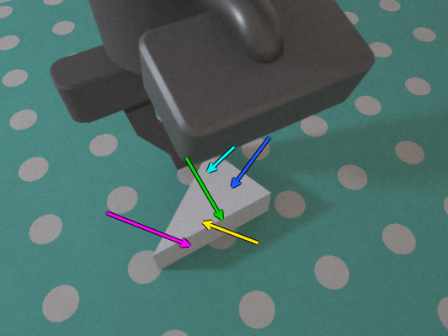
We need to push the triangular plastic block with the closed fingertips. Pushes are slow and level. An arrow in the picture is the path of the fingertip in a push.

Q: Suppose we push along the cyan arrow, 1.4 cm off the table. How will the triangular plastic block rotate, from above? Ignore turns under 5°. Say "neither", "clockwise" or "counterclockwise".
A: counterclockwise
